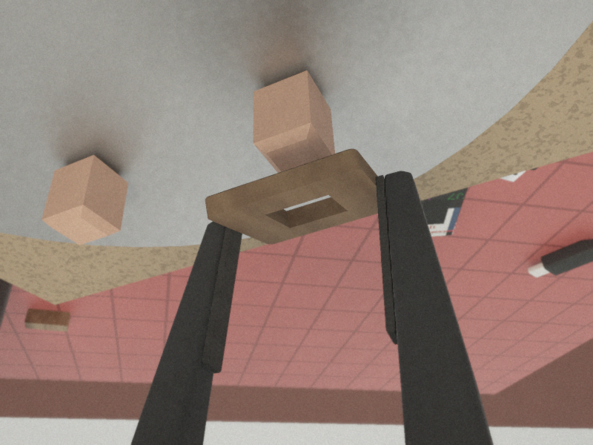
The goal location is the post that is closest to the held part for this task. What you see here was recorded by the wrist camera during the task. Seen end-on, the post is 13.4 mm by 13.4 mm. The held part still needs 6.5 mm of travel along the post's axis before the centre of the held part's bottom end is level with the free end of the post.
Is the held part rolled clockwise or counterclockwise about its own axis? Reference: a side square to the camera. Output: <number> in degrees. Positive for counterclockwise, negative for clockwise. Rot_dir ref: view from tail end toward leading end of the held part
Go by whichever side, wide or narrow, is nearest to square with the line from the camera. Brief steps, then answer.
Across its leading end, its midline runs from (238,215) to (375,171)
Square to the camera, that would run from (231,209) to (377,178)
So it's rolled about 16° counterclockwise
Final answer: 16
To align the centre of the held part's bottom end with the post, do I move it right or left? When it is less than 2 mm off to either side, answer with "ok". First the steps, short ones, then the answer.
Leading end at (303,194), post at (295,159)
Gap along the axis ≈ 6.5 mm
Pushed straight on, it lands at (302,170)
Its miss has a component of 6.3 px right
Scale that way ≈ 4.6 px/mm
Offset = 6.3 / 4.6 = 1.4 mm
Final answer: ok
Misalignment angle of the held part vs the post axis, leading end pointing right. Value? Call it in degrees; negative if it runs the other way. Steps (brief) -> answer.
Leading end at (303,194)
10 mm back along its center line: (313,238)
If it were straight, that would be at (306,234)
The difference has a component of 7.1 px right
At about 4.85 px/mm, that's 7.1 / 4.85 = 1.5 mm
Its tail end leans asin(1.5 / 10) = 9° that way, so its leading end points left
Final answer: -9
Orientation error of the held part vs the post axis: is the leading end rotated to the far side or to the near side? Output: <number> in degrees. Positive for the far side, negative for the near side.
-17
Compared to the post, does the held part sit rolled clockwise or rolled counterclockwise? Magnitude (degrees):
clockwise, 2°
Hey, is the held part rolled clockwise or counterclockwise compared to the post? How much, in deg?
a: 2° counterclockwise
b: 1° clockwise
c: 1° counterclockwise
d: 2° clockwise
d
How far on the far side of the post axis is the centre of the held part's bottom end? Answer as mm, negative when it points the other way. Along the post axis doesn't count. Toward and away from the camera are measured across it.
4.1
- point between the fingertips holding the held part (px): (305,202)
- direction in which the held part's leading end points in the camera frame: [-0.19, -0.93, 0.30]
